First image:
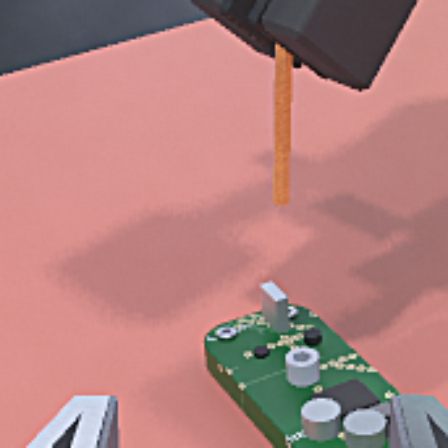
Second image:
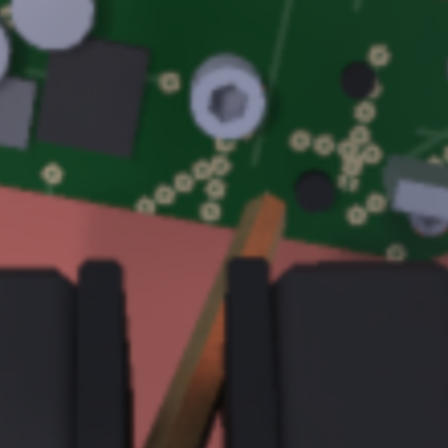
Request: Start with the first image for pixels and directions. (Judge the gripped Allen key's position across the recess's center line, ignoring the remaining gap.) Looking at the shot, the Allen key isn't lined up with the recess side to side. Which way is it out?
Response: Left
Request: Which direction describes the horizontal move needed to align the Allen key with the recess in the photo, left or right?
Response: Right
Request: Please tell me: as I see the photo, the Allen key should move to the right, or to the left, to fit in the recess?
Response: To the right
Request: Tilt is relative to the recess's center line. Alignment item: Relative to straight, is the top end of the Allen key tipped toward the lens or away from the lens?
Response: The top end is tipped 8° toward the lens.
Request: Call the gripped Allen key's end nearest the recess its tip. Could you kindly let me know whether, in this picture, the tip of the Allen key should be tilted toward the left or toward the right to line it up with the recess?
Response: The tip should be tilted toward the right.
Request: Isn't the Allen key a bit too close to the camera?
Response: No
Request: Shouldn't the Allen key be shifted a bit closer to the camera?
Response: Yes
